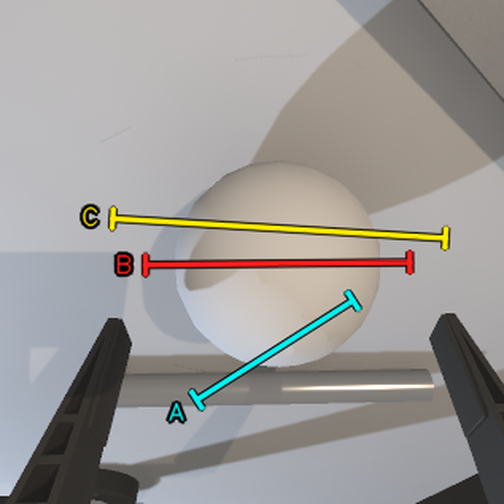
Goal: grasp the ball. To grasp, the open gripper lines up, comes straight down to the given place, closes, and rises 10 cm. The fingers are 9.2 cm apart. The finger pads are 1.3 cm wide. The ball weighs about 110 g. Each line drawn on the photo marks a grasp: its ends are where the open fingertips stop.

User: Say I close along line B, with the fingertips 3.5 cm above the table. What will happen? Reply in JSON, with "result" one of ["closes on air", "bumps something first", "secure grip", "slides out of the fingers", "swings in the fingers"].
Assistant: {"result": "secure grip"}
